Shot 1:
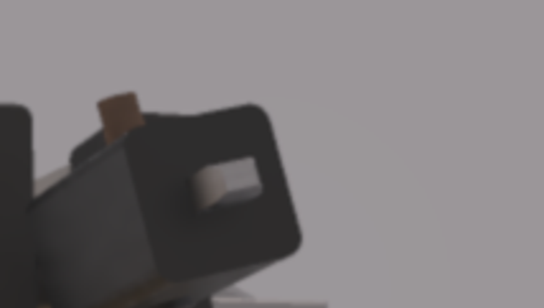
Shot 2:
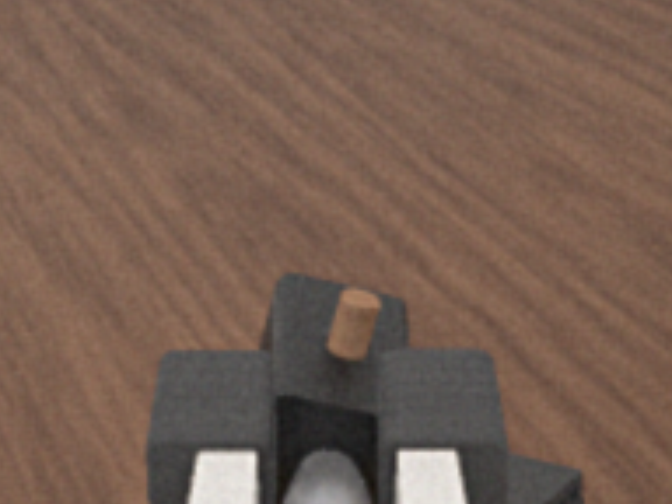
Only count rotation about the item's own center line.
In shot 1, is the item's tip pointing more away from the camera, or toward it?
Toward
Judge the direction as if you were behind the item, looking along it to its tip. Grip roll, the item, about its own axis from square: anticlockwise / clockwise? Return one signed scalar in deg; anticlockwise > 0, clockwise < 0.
-14
